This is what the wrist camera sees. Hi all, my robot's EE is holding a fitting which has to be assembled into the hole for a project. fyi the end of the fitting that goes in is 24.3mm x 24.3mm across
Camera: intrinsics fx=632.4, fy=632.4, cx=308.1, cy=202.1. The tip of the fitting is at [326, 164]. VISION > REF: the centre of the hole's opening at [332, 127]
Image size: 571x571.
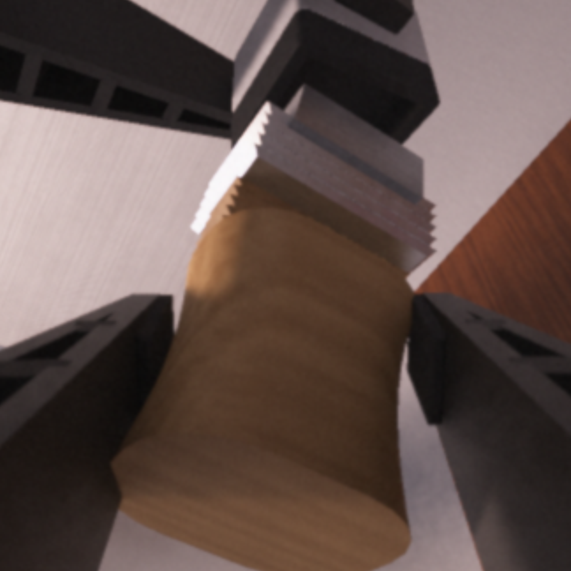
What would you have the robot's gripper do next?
Swing the fitting's rear end 10° right and 12° to the far side, pivoting on its tip. Twist it 2° counterclockwise, as seen from its rear end. Shift the fitting 1.8 mm right and 2.6 mm to the far side. Then slide it straight in.
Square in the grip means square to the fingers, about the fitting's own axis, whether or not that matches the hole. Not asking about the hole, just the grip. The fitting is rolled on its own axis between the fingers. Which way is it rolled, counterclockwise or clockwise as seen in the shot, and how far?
Clockwise, 31°
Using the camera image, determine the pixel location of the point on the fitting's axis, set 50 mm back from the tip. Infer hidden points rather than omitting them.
[275, 413]
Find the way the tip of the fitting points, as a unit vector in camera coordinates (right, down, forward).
[0.14, -0.64, 0.76]
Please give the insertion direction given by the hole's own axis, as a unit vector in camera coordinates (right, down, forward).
[-0.05, -0.77, 0.63]
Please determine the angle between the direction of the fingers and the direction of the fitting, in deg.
30°
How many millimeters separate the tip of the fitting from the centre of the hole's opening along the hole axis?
12.1 mm
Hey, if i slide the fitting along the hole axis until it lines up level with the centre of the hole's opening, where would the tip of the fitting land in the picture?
[322, 118]
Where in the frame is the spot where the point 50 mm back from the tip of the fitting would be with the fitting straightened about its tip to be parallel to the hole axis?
[352, 449]
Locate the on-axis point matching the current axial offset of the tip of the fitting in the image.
[337, 173]
